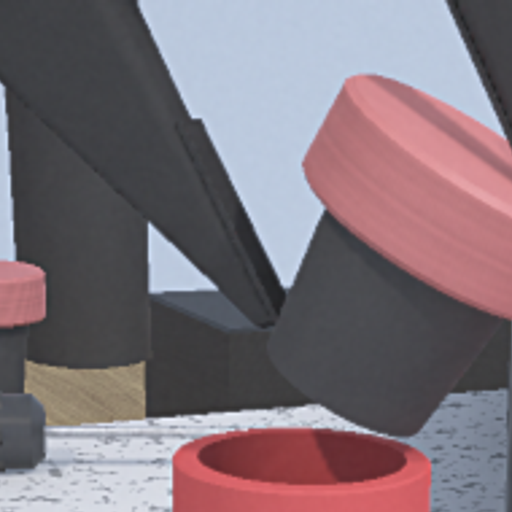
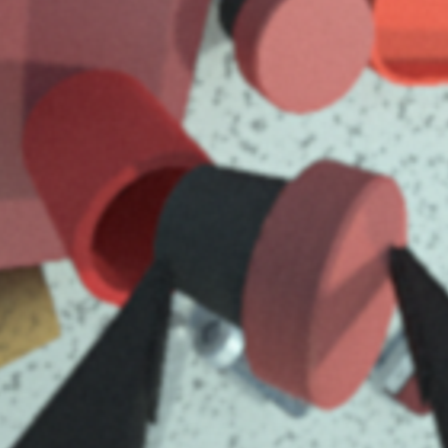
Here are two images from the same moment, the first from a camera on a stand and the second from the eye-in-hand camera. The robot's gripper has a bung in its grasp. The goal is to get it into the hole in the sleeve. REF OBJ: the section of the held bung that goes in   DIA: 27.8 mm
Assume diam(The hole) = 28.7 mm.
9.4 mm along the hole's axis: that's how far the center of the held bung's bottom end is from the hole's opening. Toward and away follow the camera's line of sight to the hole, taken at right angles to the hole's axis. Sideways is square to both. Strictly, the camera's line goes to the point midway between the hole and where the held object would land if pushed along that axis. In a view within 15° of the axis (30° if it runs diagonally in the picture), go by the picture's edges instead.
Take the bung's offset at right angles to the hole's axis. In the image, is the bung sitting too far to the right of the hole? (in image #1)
Yes
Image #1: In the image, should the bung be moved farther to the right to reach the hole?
No
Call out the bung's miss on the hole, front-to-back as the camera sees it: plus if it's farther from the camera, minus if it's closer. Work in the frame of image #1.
+4.1 mm
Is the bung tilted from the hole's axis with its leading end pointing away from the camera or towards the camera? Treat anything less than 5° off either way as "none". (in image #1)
away
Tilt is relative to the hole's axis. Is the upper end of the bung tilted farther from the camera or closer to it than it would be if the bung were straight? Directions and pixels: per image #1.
closer
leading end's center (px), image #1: (345, 385)
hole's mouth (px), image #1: (303, 457)
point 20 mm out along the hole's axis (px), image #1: (304, 313)
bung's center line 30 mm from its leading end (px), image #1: (451, 202)
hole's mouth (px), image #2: (158, 230)
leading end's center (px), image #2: (193, 223)
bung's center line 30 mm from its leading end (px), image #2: (328, 275)
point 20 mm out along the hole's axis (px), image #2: (198, 288)
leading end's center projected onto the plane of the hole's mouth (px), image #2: (175, 199)
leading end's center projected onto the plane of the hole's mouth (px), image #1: (344, 451)
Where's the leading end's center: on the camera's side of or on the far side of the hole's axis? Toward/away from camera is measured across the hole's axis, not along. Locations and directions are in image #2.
camera's side
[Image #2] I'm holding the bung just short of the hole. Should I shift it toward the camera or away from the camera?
I should shift it away from the camera.
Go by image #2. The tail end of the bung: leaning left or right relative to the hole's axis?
right
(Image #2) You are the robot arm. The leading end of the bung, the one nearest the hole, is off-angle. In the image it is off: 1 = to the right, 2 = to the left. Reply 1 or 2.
2
